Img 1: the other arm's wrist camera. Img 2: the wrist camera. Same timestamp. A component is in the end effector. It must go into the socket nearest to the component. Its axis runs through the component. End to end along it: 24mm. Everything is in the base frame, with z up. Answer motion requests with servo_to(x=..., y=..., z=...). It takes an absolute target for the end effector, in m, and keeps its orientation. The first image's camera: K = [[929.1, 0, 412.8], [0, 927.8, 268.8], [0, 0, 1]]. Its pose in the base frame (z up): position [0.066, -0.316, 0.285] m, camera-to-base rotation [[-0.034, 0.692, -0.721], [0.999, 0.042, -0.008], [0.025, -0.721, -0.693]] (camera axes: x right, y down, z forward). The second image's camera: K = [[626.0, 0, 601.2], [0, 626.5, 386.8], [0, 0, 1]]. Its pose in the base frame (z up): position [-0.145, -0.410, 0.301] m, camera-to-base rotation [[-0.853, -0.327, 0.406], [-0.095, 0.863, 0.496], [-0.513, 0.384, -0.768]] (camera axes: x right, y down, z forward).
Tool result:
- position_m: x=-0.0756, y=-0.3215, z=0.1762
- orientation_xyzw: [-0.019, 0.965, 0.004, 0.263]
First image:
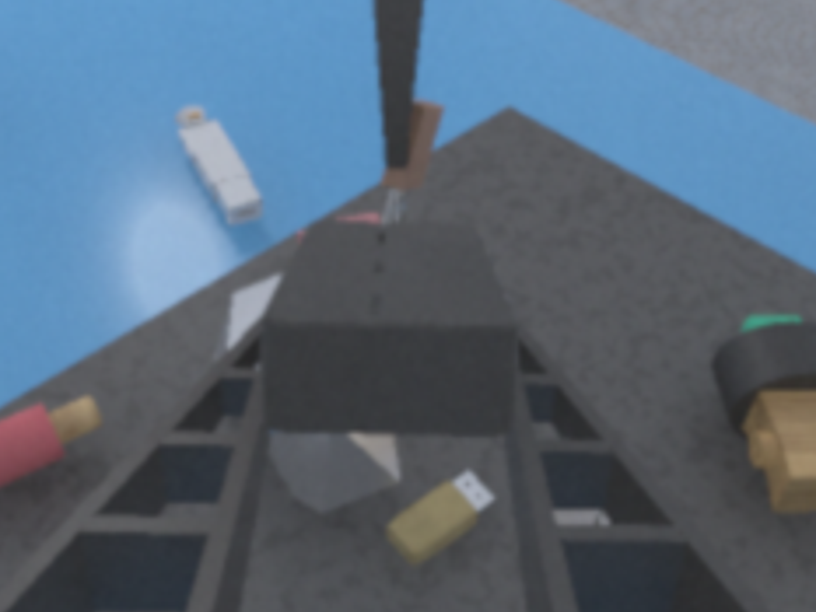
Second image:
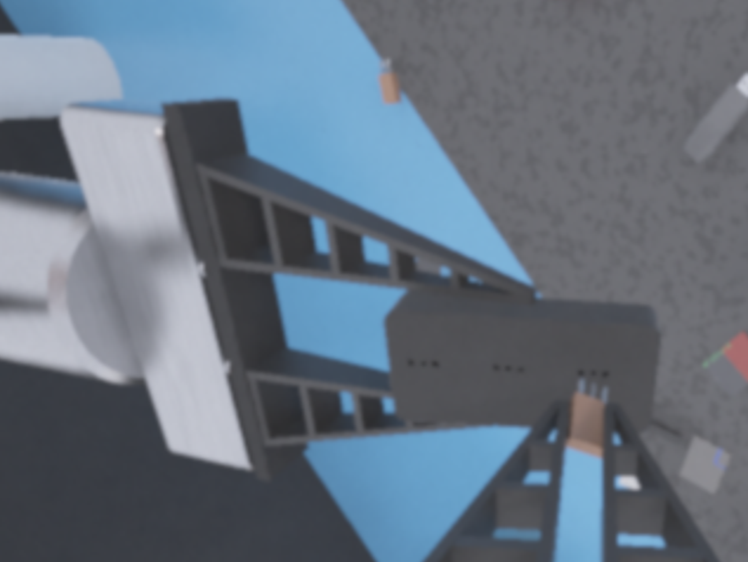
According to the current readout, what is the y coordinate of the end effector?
-0.3215
